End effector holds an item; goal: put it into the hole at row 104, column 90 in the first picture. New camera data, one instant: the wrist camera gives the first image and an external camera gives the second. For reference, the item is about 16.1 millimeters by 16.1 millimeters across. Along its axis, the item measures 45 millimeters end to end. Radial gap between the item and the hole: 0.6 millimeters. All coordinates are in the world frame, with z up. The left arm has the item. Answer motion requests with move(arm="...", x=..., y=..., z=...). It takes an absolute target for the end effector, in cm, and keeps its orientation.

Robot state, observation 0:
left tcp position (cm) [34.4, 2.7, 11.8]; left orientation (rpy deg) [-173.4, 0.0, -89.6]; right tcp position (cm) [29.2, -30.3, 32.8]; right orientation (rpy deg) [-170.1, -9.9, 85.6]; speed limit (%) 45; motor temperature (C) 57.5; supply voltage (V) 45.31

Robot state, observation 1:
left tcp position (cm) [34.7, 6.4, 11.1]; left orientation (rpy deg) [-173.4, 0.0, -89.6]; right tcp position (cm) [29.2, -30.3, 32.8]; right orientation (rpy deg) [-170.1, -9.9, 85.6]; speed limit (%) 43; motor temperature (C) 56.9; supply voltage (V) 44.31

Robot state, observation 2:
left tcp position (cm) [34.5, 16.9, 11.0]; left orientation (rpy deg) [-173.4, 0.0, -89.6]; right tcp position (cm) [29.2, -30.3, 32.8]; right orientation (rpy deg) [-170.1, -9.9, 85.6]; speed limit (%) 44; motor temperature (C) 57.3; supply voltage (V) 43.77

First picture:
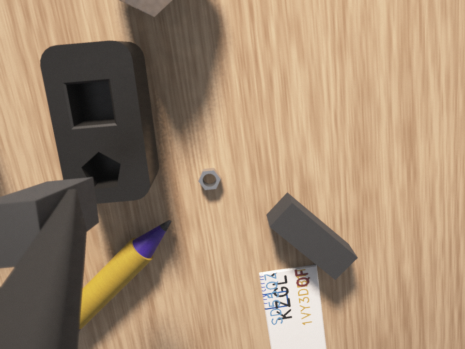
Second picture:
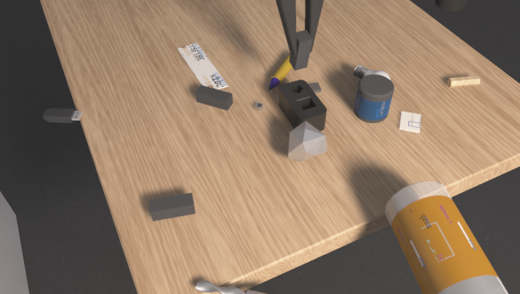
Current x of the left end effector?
34.5
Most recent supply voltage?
43.77 V
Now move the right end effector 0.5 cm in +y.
move(arm="right", x=29.2, y=-29.8, z=32.8)
